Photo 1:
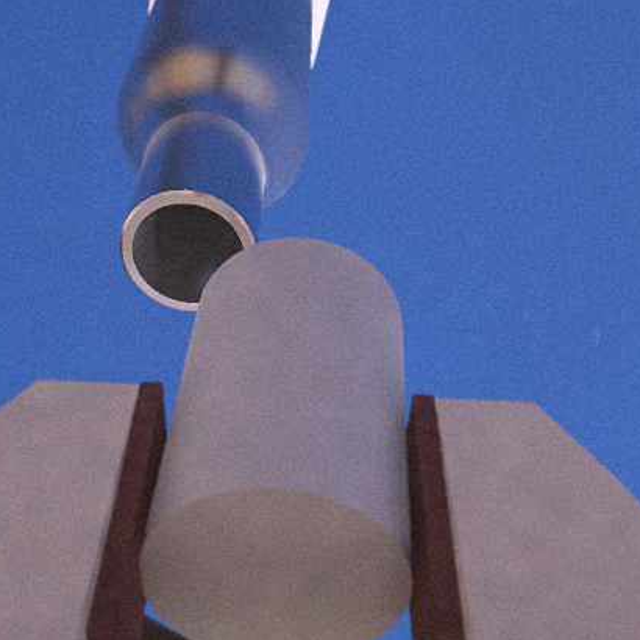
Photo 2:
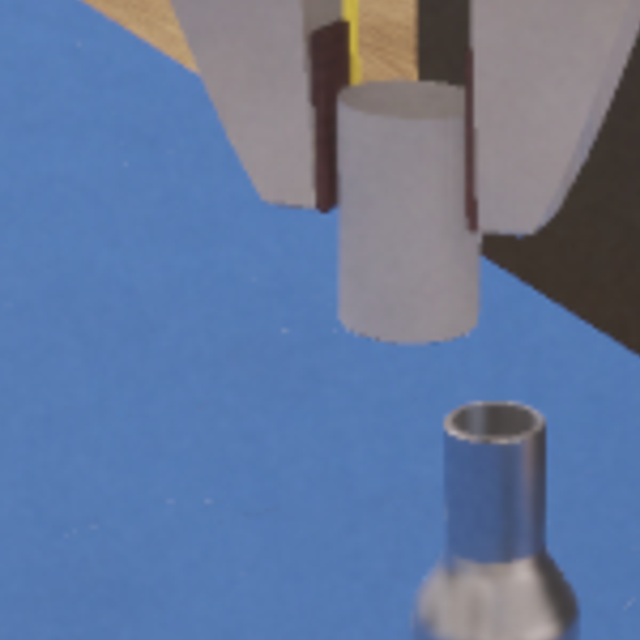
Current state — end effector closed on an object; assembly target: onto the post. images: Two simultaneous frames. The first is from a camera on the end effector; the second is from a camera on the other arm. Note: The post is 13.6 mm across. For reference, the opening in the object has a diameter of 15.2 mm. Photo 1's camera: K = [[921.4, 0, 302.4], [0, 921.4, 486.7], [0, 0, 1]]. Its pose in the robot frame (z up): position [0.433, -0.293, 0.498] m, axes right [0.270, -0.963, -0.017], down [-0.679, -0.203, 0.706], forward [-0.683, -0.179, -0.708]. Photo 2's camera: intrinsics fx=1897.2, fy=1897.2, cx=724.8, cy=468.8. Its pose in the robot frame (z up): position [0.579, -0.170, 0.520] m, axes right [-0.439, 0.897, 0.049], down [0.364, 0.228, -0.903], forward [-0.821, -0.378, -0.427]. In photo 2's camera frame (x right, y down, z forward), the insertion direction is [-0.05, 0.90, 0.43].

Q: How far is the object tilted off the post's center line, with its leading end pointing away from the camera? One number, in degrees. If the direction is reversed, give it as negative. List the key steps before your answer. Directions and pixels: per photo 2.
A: Leading end at (409, 318)
20 mm back along its center line: (410, 169)
If it were straight, that would be at (405, 169)
The difference has a component of 0.6 px closer to the camera
At about 2.31 px/mm, that's 0.6 / 2.31 = 0.3 mm
Its rear end leans asin(0.3 / 20) = 1° that way, so its leading end points farther from the camera
Answer: 1
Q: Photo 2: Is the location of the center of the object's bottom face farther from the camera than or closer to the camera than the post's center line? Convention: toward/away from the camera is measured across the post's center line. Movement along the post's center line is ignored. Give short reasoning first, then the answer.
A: Photo 2: leading end at (409, 318), post at (494, 420)
Photo 1: leading end at (299, 327), post at (188, 255)
Let g be the gap along the axis, d the offset away from photo 2's camera, and s the offset to the right in photo 2
s ≈ -11.0 mm
In photo 2 it looks 13.2 mm out along the axis: 0.91 g + 0.41 d + 0.01 s = 13.2
In photo 1 it looks 10.6 mm across the axis (right is positive): 0.54 d - 0.84 s = 10.6
Solving: g = 13.5 mm, d = 2.5 mm
Answer: farther
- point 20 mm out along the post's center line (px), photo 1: (163, 381)
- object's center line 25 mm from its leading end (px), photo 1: (279, 539)
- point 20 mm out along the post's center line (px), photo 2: (494, 277)
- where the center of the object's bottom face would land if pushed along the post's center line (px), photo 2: (411, 412)
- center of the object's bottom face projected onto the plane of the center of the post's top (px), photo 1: (301, 248)
